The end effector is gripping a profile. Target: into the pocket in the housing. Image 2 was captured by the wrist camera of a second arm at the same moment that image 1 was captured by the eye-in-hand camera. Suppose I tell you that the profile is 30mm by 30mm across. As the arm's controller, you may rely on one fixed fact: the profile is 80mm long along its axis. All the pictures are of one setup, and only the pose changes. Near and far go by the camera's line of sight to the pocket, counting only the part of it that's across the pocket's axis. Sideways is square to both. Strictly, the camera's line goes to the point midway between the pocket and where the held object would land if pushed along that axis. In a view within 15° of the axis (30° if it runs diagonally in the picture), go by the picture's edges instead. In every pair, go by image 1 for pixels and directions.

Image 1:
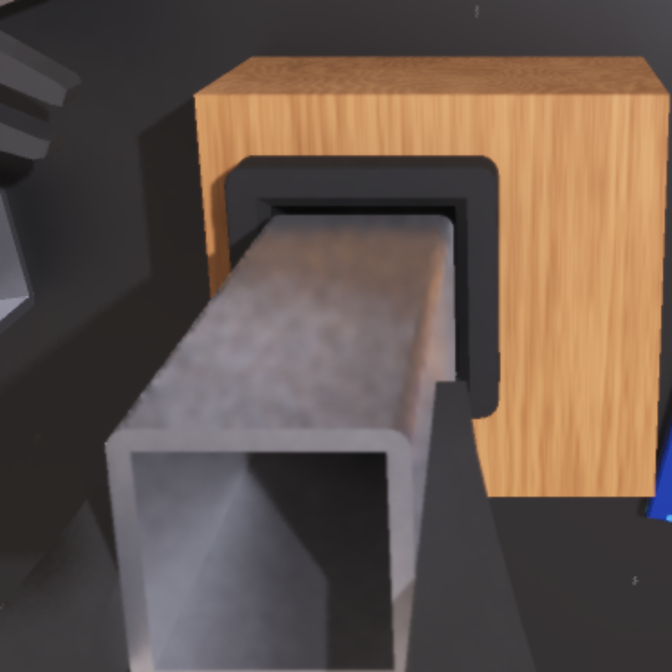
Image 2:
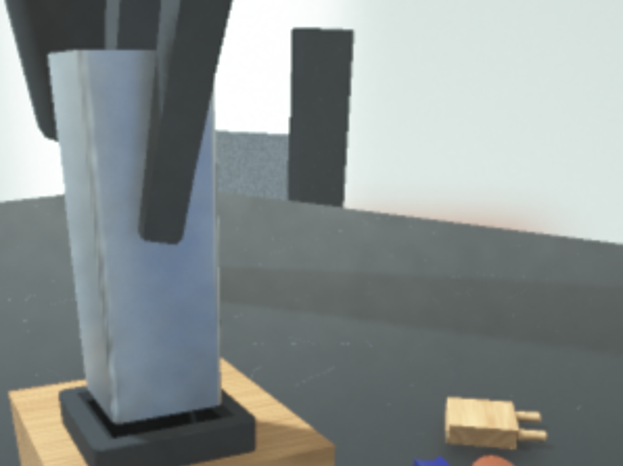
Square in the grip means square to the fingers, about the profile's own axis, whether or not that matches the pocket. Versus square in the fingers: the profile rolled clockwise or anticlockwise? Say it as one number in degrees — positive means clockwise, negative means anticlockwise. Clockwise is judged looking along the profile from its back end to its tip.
0
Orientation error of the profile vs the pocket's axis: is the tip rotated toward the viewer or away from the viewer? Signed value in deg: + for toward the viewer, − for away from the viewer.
0
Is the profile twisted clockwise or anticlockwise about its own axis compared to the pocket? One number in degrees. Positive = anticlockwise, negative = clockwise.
0
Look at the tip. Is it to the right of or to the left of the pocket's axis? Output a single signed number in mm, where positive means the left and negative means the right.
0.0
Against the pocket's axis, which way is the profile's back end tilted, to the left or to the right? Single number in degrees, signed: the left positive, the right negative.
0

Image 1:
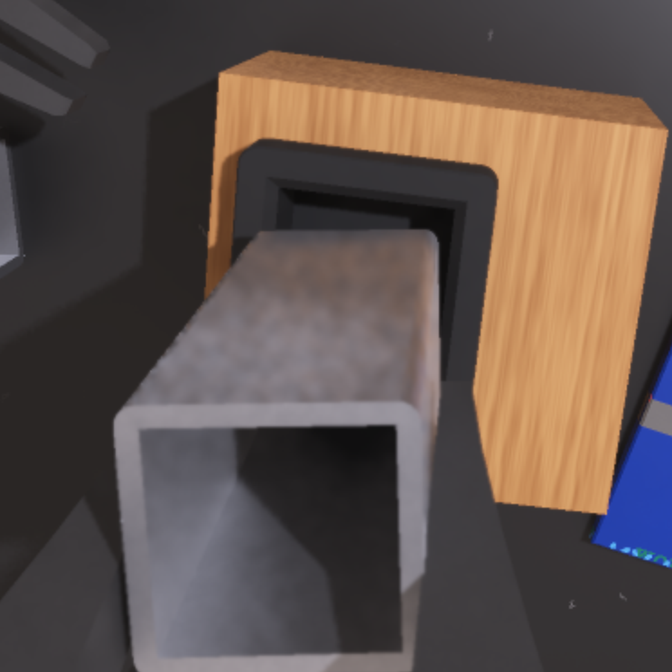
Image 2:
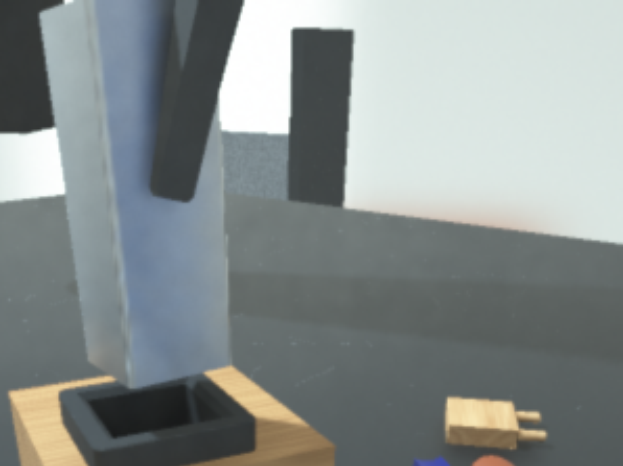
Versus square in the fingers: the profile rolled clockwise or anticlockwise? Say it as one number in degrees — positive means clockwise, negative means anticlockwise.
0
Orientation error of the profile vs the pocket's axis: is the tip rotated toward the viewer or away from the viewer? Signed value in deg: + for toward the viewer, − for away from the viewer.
-2
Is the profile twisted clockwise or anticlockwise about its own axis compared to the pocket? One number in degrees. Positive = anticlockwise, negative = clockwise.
7
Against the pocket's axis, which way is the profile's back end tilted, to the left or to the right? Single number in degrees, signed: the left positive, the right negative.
-2

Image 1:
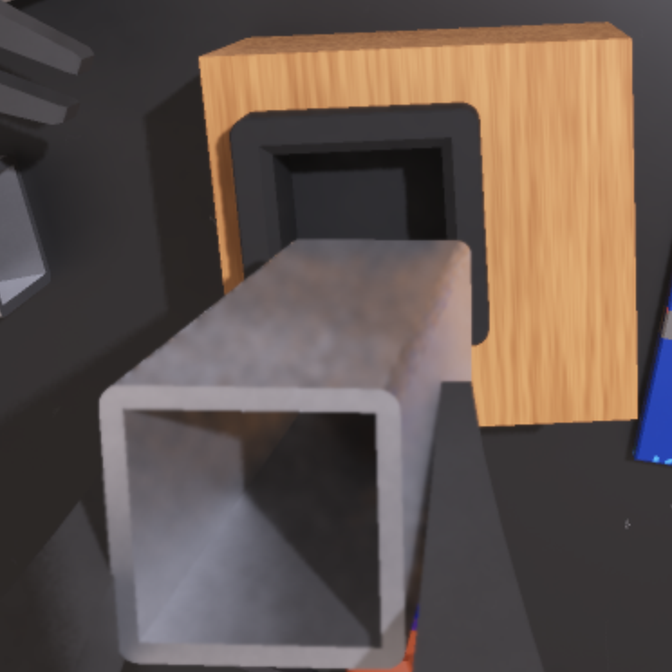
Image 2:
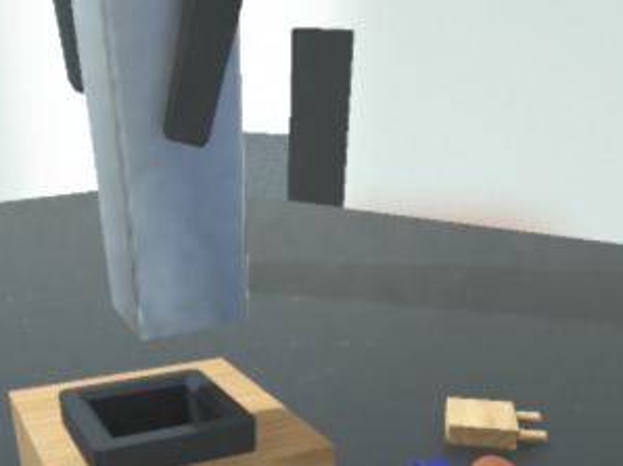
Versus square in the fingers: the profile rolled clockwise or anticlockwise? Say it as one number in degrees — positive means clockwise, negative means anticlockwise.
0
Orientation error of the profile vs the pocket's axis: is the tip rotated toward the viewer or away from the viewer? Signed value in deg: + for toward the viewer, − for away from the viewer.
-2
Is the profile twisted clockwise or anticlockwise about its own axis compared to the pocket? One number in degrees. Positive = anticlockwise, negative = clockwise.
-2
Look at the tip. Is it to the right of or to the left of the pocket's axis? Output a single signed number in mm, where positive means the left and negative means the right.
-8.4
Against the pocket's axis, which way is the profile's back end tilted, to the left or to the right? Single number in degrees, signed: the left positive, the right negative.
5

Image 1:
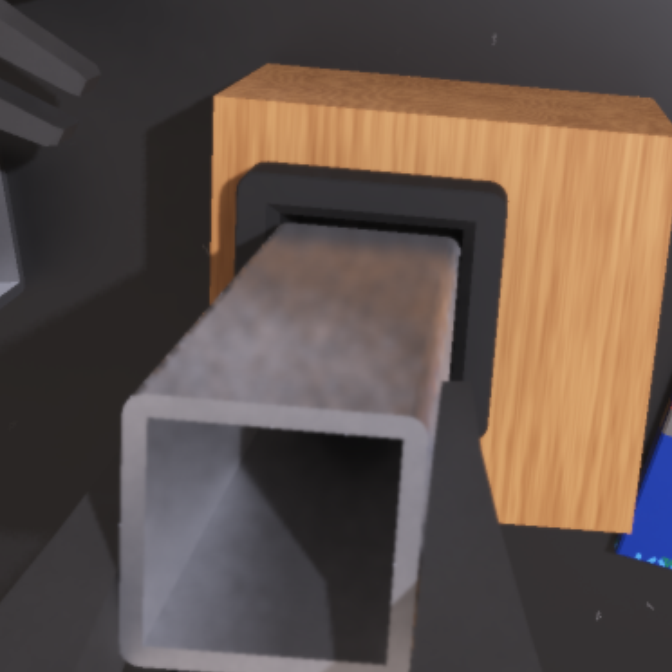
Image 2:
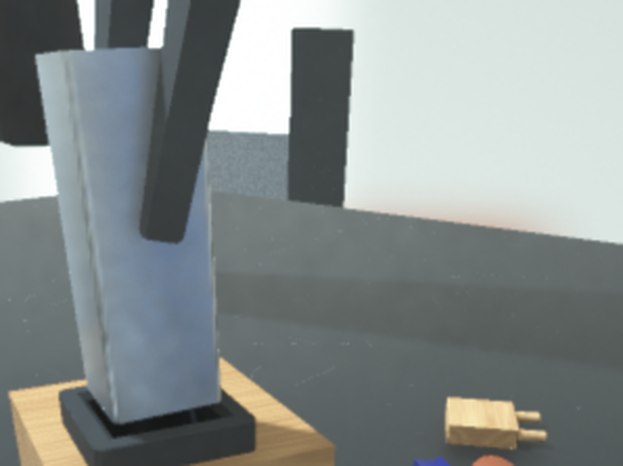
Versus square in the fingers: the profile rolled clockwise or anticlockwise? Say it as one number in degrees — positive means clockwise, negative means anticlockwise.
5
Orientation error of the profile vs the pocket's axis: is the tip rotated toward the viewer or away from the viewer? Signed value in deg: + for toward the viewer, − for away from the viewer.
-2
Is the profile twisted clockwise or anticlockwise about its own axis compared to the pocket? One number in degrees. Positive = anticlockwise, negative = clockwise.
0
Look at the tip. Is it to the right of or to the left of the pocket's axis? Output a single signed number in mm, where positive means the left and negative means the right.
0.1
